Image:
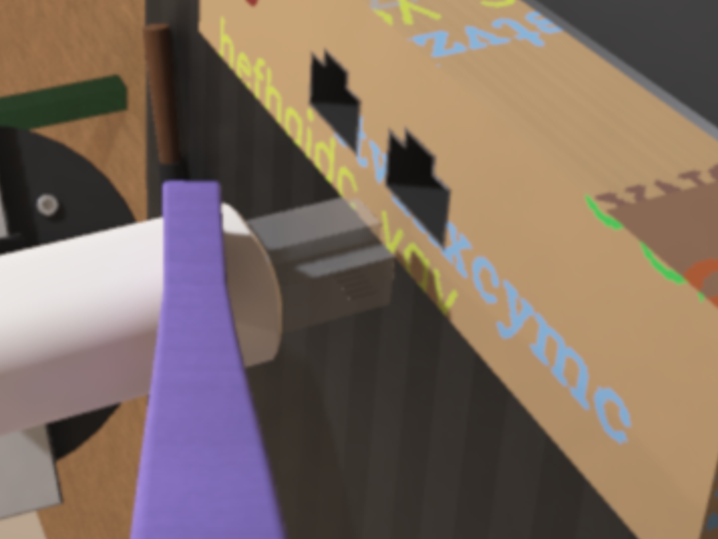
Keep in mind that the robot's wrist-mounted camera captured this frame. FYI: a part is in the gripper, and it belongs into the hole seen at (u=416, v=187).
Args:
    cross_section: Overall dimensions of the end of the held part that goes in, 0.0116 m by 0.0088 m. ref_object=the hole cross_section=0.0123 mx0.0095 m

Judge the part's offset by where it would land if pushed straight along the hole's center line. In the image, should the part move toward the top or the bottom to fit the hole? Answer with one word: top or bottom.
top
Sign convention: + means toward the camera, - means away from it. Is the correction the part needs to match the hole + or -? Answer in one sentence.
The correction is +.
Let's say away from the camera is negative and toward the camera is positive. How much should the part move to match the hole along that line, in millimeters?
+5 mm
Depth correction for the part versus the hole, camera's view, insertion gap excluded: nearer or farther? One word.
nearer
